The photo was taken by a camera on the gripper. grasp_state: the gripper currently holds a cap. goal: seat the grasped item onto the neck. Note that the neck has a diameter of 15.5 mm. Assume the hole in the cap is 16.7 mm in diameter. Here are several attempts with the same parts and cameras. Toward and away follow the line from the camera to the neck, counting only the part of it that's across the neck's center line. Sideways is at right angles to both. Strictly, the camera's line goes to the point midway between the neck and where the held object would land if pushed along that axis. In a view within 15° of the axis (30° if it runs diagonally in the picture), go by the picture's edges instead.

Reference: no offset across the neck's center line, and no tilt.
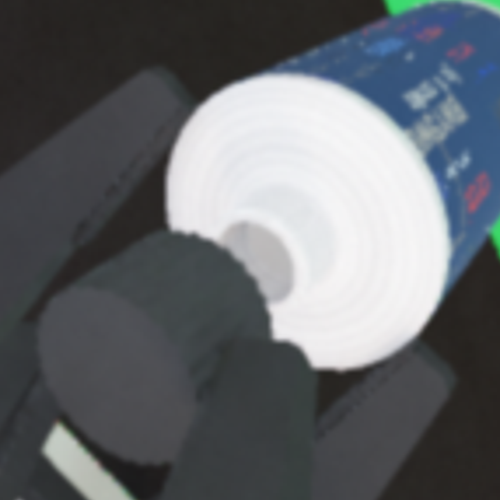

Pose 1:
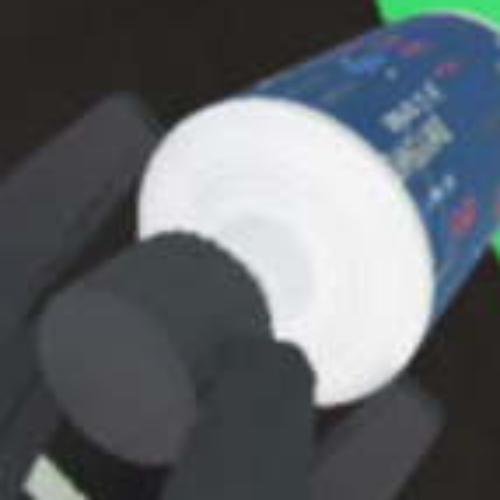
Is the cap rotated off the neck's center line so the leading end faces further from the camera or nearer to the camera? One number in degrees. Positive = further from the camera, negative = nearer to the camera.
-1
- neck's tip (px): (227, 300)
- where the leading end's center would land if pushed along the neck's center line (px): (224, 289)

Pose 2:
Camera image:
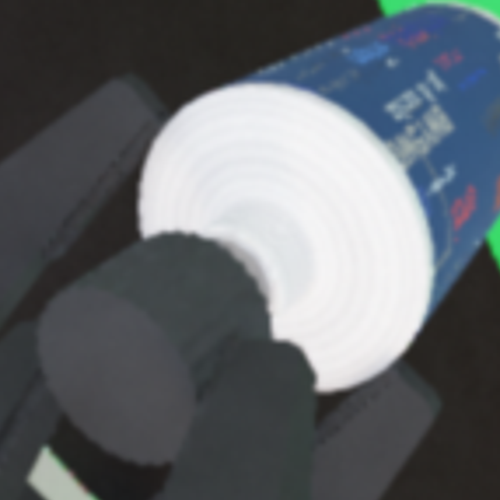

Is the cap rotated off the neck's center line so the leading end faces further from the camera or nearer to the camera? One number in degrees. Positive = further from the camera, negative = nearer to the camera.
0

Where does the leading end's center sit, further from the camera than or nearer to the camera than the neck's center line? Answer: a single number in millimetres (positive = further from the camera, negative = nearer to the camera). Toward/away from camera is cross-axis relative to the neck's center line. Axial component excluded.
0
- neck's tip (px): (227, 284)
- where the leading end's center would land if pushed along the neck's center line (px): (227, 286)

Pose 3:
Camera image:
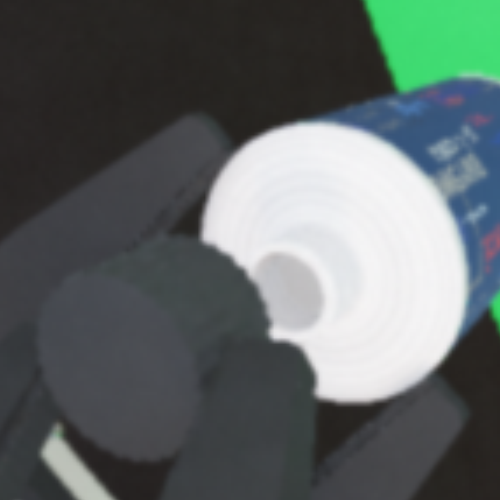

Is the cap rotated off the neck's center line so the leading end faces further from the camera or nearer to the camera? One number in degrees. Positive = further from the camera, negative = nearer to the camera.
2

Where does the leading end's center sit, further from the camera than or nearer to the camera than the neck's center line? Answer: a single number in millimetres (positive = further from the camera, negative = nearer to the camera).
-3
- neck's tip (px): (286, 292)
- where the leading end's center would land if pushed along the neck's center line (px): (287, 266)

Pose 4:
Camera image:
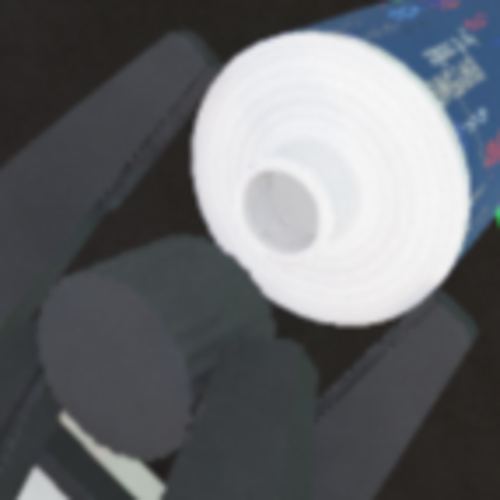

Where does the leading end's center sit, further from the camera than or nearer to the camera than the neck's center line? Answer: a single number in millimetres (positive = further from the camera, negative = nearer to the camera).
5
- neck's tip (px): (279, 212)
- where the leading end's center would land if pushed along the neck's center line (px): (278, 259)

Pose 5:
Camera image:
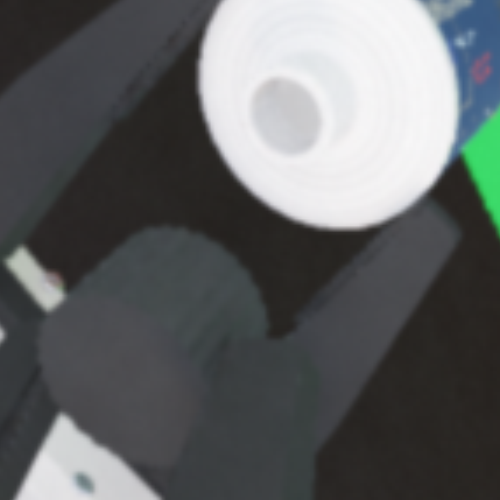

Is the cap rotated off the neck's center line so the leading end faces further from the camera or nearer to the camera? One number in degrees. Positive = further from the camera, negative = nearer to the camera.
3
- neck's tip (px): (284, 117)
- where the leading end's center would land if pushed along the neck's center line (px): (302, 209)

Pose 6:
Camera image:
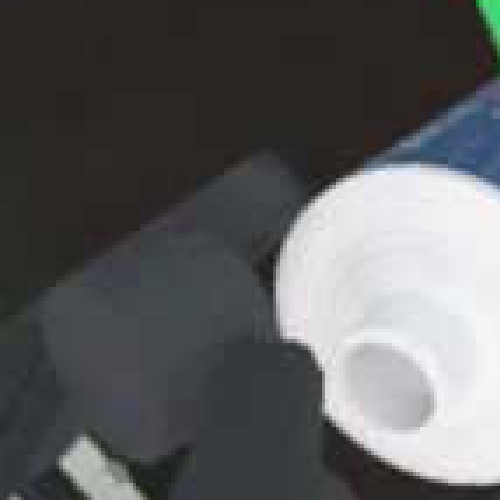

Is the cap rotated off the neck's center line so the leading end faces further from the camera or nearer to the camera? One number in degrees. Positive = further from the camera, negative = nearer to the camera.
-10

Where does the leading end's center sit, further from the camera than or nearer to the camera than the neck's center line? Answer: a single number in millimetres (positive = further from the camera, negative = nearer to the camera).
10
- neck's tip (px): (385, 388)
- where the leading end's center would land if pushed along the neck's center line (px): (230, 306)

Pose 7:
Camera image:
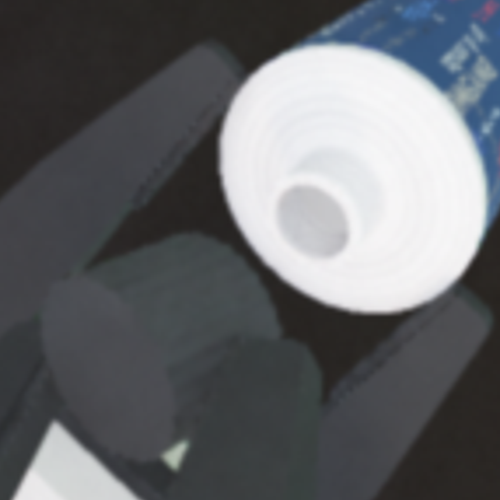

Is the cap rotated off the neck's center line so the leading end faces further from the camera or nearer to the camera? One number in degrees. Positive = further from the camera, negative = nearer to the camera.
-3

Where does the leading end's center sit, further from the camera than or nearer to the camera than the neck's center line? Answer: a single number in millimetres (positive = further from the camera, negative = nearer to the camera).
-1
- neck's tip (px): (311, 222)
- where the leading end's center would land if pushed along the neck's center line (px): (313, 213)
